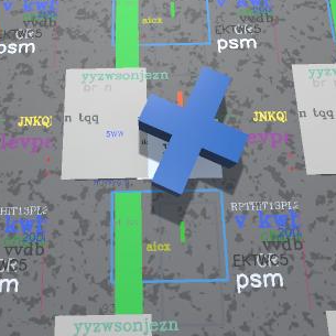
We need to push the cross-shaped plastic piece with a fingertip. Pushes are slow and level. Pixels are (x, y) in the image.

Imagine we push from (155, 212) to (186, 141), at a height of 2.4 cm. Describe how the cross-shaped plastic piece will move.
It slides along with almost no turn.

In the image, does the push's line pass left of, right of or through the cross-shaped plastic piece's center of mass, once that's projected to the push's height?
Through it

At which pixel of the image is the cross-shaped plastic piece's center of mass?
(190, 132)

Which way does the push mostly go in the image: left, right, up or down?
up
